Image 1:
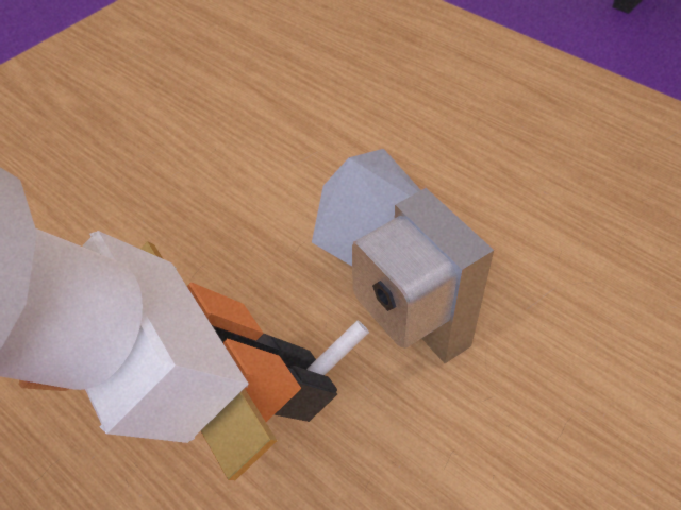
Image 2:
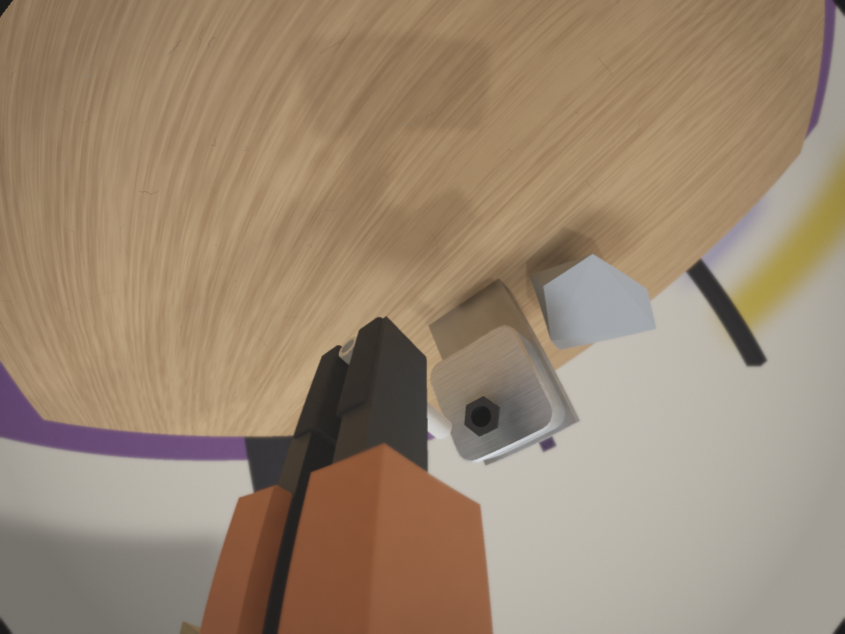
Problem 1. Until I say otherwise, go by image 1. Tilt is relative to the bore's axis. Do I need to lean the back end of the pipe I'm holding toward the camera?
Yes.
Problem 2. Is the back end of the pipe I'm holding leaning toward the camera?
No.
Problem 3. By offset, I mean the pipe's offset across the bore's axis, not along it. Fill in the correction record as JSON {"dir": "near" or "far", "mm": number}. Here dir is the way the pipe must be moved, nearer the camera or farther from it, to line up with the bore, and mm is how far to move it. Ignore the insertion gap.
{"dir": "far", "mm": 6.5}
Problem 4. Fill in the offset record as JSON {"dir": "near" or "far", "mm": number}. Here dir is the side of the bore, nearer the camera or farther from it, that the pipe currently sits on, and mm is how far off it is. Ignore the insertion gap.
{"dir": "near", "mm": 6.5}
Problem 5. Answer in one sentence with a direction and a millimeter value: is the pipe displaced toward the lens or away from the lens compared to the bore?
It is displaced 6.5 mm toward the lens.
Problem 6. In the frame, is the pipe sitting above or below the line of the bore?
Below
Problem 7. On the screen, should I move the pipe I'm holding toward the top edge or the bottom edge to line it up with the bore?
top
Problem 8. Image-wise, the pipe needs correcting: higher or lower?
Higher
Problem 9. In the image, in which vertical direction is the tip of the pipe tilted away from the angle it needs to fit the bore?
Up
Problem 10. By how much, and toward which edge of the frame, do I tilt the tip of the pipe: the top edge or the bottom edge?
12° toward the bottom edge
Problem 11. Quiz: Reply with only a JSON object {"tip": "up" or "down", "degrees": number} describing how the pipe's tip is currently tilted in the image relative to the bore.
{"tip": "up", "degrees": 12}
